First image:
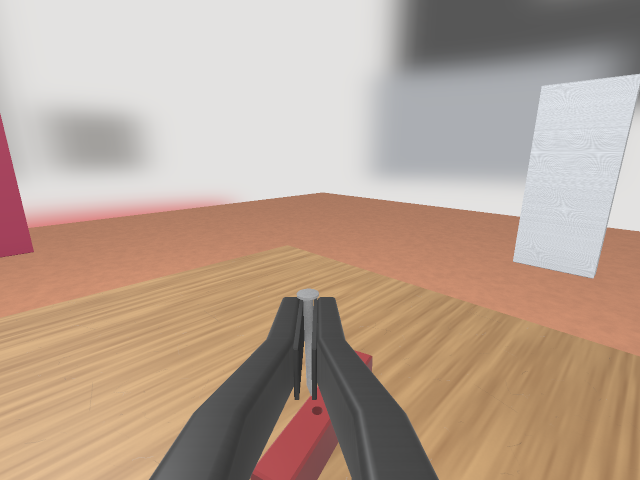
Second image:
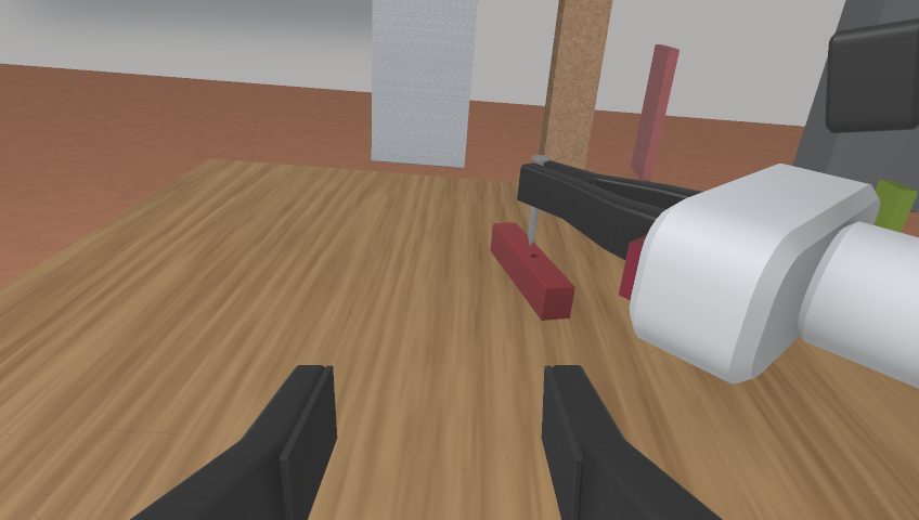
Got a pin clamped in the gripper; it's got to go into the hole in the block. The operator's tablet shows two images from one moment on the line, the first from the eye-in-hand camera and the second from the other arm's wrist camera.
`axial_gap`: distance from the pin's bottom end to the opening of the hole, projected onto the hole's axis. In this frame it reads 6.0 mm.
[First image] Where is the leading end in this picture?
(311, 395)

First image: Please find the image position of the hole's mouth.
(317, 410)

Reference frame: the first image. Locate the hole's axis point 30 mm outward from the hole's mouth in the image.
(317, 350)

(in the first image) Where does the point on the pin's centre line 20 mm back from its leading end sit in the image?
(310, 356)

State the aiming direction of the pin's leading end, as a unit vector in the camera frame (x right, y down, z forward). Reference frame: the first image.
[0.02, 0.97, 0.26]

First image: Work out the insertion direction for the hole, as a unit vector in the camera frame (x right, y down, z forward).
[0.00, 0.97, 0.26]

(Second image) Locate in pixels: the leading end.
(530, 245)

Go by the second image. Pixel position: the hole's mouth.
(534, 256)

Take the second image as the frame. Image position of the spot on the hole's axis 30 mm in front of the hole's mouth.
(542, 204)

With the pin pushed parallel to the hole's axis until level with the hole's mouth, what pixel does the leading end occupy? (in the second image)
(529, 255)

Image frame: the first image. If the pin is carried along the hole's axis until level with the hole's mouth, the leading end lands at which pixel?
(311, 407)

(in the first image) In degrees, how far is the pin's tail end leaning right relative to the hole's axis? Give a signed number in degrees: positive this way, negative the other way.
-1.4

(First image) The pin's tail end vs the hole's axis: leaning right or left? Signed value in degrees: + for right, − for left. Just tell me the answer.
-1.4

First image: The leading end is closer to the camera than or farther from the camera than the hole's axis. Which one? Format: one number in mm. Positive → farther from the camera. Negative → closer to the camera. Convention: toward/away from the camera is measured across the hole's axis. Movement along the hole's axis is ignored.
+2.1

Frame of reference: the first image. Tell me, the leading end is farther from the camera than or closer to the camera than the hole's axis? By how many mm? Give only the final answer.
2.1 mm farther

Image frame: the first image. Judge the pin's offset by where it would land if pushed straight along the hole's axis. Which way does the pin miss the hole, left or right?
left

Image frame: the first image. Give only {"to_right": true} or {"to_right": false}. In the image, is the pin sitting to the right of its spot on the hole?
{"to_right": false}
